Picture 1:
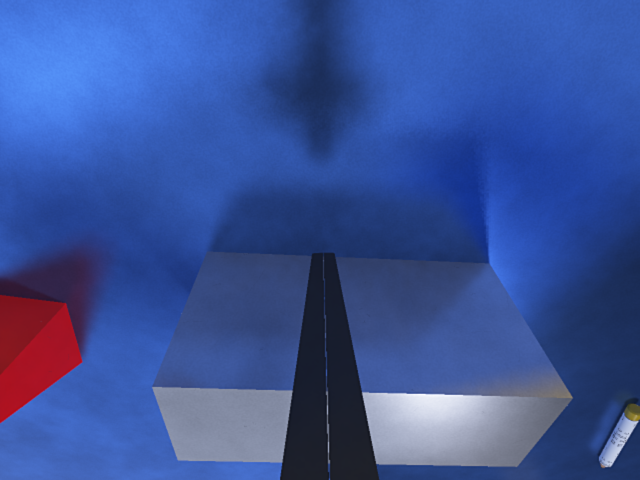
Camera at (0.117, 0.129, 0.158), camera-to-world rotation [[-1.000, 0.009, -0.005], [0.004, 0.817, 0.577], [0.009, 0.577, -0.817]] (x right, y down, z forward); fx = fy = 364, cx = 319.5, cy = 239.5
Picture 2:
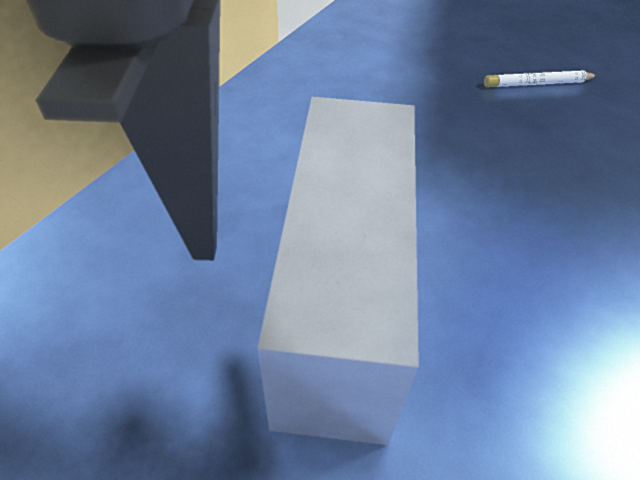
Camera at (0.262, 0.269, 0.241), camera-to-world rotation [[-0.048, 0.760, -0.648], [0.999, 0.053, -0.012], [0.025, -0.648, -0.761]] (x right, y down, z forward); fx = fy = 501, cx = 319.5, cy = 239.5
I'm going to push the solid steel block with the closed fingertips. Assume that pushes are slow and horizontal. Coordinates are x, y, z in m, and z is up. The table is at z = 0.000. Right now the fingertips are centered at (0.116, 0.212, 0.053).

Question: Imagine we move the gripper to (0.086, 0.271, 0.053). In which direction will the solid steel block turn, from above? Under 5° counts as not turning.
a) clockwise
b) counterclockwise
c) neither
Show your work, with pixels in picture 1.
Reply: The push goes from (323, 261) to (387, 360).
In picture 1, it goes mostly down.
The center of mass is at (350, 351). Projected to the push's height, it's at (352, 372).
The push's line passes right of the center of mass.
Pushing down, right of the center of mass, turns it clockwise.
Answer: a

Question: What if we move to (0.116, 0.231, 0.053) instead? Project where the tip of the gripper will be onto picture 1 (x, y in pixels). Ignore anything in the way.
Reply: (323, 297)

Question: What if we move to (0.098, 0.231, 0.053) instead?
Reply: (366, 297)

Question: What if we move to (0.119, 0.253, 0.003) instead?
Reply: (316, 263)

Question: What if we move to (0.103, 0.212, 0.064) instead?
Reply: (359, 281)

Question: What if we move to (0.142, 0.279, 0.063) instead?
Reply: (264, 390)

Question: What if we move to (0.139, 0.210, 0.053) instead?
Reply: (258, 255)

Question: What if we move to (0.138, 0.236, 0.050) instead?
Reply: (267, 303)
